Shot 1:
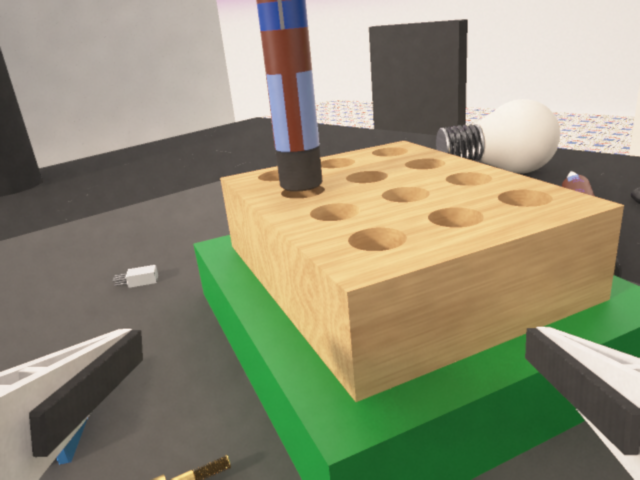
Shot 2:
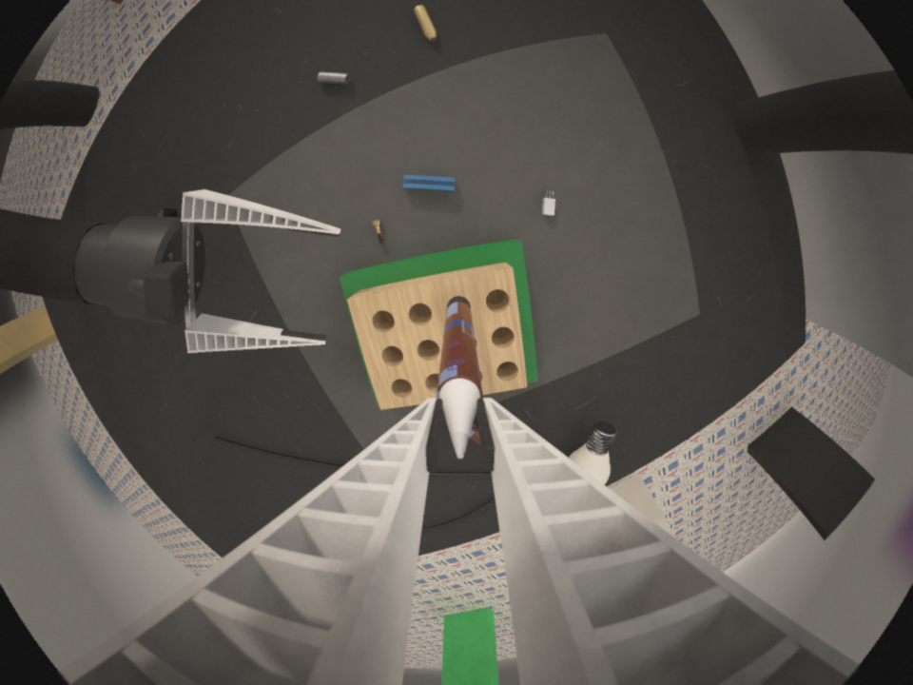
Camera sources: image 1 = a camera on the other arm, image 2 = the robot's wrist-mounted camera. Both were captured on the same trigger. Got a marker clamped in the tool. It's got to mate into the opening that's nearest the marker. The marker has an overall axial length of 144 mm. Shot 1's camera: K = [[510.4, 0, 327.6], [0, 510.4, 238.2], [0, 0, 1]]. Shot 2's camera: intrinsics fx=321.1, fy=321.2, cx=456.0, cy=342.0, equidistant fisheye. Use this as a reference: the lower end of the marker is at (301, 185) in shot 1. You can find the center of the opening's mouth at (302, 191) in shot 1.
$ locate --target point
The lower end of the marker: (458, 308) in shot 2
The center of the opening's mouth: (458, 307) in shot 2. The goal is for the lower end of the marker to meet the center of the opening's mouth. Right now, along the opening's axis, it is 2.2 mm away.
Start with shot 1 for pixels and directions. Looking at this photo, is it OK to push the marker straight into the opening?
Yes. It's lined up and straight, so push it straight in.
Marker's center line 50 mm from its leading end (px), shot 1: (285, 36)
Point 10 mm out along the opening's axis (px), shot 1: (299, 164)
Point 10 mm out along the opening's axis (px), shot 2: (458, 311)
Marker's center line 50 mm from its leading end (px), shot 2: (459, 332)
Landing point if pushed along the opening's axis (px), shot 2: (458, 307)
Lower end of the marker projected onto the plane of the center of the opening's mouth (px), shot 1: (302, 191)
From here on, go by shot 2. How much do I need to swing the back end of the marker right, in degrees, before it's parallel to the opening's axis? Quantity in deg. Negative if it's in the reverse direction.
0
